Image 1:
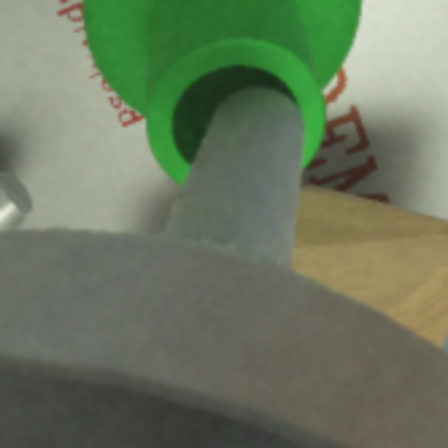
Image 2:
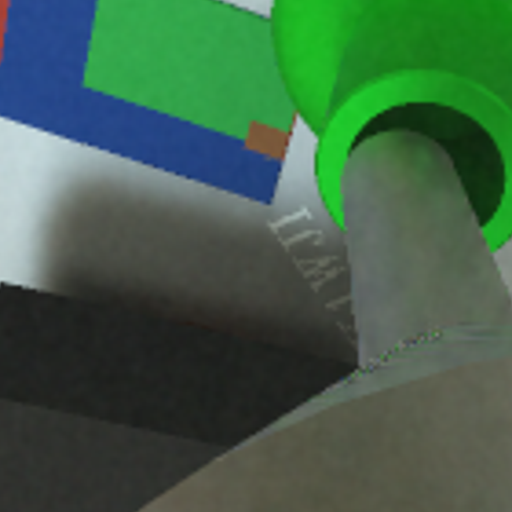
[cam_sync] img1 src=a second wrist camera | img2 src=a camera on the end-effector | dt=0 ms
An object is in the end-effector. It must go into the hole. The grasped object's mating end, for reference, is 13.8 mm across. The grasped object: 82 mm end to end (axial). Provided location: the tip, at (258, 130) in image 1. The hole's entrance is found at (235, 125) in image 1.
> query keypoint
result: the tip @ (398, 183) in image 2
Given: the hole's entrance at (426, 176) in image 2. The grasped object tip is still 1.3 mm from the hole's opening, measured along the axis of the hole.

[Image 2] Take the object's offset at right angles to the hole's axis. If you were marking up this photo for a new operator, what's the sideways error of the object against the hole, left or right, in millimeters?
Left, 2.5 mm
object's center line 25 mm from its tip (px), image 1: (227, 245)
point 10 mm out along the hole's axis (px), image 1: (241, 168)
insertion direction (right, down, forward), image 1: [0.03, -0.62, 0.79]
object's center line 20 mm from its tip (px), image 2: (428, 295)
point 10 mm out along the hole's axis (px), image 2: (419, 227)
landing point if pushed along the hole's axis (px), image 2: (399, 176)
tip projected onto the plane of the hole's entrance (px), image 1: (257, 125)

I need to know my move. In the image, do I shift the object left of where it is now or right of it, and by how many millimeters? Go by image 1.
Left of it, 2.5 mm

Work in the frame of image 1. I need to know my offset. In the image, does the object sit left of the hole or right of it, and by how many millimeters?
Right of it, 2.5 mm
